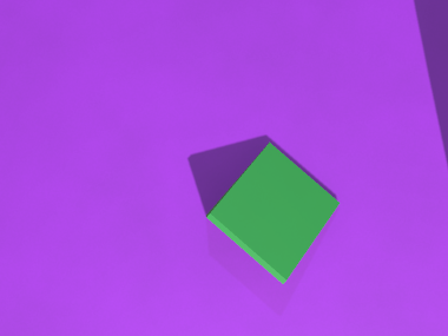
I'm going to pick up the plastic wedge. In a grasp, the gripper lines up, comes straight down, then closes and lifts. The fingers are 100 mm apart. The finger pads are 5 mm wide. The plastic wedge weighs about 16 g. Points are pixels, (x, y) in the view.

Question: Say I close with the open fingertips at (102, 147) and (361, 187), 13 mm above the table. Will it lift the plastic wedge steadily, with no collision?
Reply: No.
